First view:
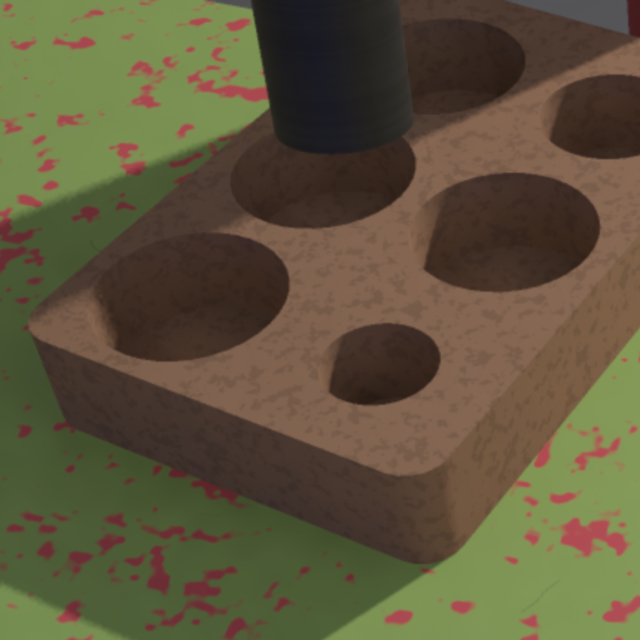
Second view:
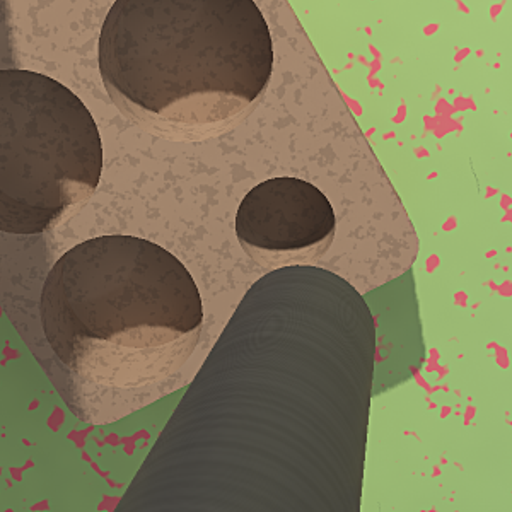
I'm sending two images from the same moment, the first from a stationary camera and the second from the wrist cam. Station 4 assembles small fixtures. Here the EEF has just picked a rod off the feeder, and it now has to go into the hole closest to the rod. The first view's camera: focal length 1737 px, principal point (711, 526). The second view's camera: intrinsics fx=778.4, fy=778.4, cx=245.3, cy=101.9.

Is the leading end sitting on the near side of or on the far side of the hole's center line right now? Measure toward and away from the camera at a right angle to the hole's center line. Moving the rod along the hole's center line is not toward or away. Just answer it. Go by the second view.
near side
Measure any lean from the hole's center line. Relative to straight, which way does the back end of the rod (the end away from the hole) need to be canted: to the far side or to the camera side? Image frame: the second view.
Far side
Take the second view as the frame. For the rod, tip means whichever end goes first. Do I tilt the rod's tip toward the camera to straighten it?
Yes.
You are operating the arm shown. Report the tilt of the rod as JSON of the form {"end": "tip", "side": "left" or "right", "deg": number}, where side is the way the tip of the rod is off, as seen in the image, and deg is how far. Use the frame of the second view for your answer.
{"end": "tip", "side": "right", "deg": 9}
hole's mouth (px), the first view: (379, 363)
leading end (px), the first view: (344, 124)
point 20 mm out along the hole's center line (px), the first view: (367, 305)
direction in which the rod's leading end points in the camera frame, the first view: [0.01, 0.79, 0.61]
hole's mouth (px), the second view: (285, 225)
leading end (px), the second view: (304, 334)
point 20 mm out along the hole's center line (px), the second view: (285, 248)
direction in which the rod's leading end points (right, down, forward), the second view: [0.20, -0.09, 0.98]
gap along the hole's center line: 76.3 mm
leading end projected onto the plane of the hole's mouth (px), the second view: (298, 220)
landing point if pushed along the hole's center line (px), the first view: (392, 370)
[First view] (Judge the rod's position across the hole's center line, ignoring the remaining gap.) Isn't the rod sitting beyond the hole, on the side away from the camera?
No
